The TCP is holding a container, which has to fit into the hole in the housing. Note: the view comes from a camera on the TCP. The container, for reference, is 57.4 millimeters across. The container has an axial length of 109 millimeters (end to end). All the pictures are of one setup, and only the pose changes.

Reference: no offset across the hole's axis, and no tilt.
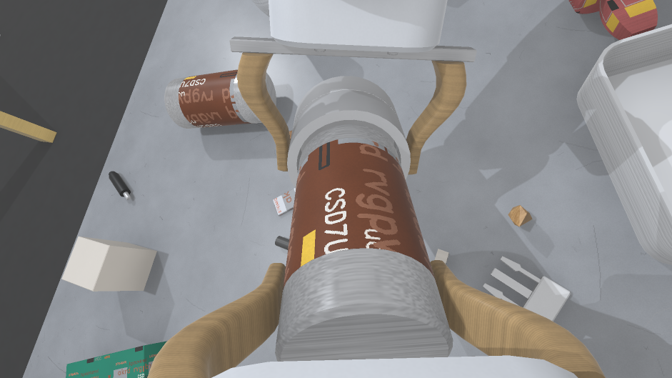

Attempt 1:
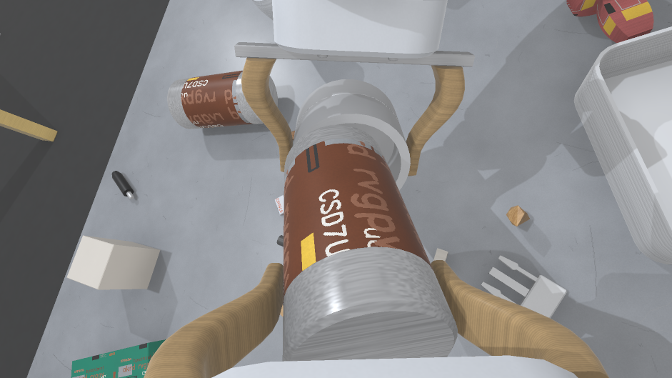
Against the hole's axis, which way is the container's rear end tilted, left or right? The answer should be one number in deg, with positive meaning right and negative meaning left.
6
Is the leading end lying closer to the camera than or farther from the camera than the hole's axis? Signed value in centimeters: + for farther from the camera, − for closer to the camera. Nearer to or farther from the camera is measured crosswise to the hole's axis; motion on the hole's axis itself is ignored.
-0.4
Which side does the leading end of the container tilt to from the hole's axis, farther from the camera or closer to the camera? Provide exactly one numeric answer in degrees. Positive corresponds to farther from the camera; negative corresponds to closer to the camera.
0
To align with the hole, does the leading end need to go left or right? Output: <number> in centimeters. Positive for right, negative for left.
0.9
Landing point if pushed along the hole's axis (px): (334, 164)
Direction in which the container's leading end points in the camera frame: [-0.13, -0.60, 0.79]

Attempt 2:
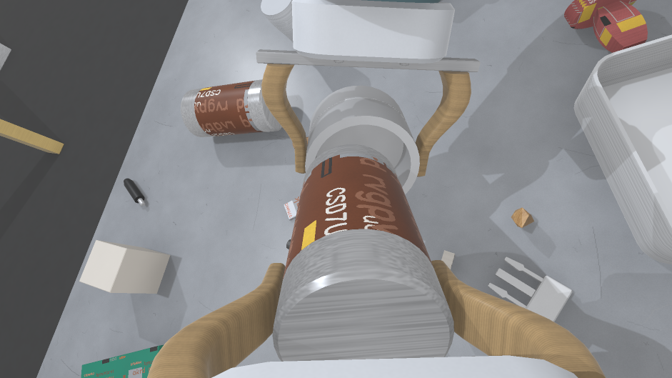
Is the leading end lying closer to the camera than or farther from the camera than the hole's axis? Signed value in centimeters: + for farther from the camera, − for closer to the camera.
0.5
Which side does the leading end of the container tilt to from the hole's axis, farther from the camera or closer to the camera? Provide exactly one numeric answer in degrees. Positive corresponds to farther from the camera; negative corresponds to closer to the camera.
9
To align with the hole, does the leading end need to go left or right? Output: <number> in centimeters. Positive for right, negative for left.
0.8
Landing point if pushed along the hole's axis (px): (349, 177)
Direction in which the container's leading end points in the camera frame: [-0.02, -0.44, 0.90]

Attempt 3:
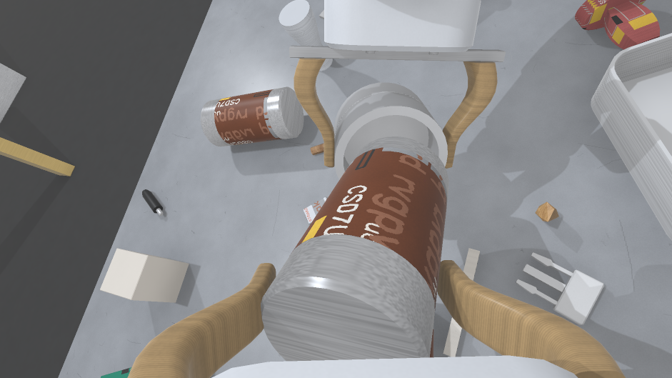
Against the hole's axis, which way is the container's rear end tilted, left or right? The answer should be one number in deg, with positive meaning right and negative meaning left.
-19
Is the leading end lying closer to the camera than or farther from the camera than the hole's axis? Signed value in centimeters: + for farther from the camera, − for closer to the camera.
0.3
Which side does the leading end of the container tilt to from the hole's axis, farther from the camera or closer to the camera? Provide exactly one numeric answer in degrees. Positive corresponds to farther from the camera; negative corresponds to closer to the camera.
7
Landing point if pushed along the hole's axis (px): (392, 164)
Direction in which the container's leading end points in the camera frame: [0.31, -0.50, 0.81]
